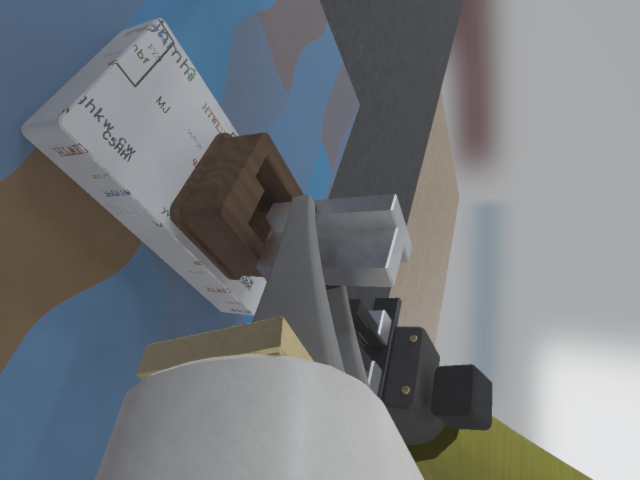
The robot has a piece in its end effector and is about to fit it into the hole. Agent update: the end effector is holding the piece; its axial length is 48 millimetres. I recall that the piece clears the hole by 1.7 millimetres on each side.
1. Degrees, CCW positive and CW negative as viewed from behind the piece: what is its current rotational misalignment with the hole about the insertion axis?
-6°
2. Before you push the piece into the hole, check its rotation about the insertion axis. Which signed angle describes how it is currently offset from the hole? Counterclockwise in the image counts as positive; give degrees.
-6°
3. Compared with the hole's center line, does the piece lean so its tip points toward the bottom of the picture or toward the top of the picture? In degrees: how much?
2° down
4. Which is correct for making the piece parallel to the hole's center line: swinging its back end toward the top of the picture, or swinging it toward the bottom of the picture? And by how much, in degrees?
2° down
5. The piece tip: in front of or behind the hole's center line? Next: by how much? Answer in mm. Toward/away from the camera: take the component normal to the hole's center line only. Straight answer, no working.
8.1 mm in front
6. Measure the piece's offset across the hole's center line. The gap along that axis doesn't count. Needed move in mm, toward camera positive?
-8.1 mm
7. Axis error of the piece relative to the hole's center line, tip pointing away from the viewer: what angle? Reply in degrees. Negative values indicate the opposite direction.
0
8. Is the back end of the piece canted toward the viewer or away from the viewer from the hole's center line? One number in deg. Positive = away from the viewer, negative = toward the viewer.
0
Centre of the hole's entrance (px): (270, 206)
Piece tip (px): (273, 249)
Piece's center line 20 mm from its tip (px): (321, 249)
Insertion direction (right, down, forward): [-0.88, -0.01, 0.47]
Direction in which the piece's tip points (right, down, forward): [-0.88, 0.02, 0.47]
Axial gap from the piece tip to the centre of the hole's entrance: 6.9 mm
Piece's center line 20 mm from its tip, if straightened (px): (321, 251)
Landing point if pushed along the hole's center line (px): (258, 249)
